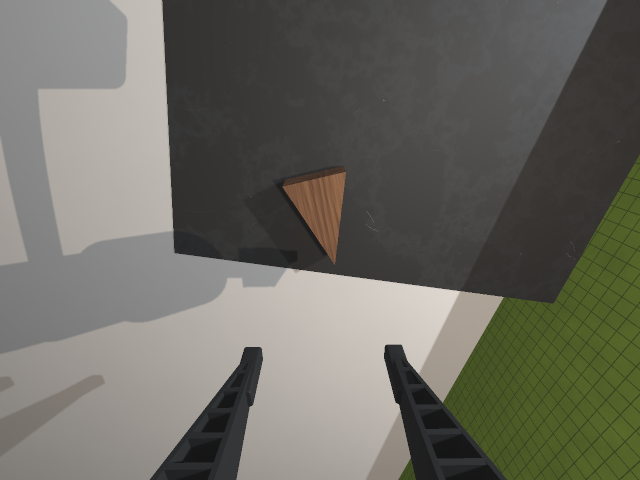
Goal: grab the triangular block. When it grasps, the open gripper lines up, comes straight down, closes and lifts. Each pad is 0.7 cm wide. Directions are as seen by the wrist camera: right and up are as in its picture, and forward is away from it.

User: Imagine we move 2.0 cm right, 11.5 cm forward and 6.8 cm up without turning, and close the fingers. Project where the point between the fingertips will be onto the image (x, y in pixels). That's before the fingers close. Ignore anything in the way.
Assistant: (344, 229)

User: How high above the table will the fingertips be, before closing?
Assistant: 0.9 cm

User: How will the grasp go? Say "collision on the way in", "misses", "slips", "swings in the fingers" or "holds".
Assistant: holds

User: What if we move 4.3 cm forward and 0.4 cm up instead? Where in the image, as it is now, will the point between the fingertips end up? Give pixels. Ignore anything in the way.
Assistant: (322, 322)

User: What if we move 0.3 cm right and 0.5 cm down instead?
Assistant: (329, 361)

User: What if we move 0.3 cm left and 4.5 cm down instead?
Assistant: (317, 438)

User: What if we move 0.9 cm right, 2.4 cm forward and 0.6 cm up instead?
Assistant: (338, 327)

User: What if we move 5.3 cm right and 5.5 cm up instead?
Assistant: (425, 245)

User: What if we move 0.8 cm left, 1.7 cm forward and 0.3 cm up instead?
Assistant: (309, 335)

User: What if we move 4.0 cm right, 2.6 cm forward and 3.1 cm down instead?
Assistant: (389, 387)

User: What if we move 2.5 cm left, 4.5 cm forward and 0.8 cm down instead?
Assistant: (285, 339)
